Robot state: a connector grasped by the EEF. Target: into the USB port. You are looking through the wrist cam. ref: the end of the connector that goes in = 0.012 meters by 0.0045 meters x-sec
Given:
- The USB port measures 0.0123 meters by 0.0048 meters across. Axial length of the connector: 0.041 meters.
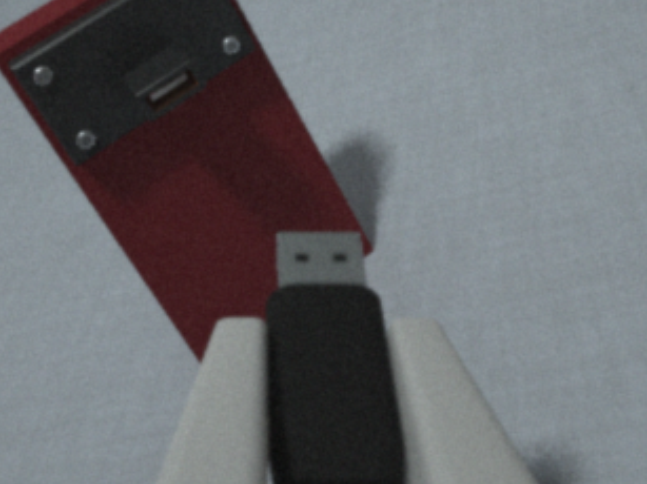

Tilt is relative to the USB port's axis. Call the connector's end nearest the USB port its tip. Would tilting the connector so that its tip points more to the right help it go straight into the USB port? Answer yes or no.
no
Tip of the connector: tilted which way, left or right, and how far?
21° to the right
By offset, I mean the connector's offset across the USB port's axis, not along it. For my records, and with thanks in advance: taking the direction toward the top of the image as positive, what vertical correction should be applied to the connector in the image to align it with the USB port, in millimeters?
-5 mm
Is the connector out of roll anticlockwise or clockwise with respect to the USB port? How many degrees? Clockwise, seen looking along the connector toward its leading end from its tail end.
26 deg clockwise
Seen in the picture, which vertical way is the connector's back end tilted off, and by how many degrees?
Down, 11°
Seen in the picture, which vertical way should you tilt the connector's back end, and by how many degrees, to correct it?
Up, 11°
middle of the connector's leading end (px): (318, 243)
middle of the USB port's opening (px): (172, 91)
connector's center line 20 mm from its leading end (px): (327, 349)
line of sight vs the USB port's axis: 25 deg
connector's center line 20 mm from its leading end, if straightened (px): (383, 318)
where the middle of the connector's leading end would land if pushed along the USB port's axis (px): (167, 72)
